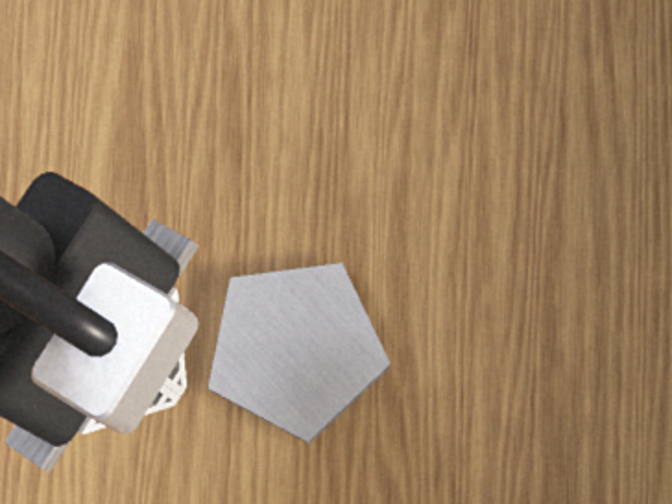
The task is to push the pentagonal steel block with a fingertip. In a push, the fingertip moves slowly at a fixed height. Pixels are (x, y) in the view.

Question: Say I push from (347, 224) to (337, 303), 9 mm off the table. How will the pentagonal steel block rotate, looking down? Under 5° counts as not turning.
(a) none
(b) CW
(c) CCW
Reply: b
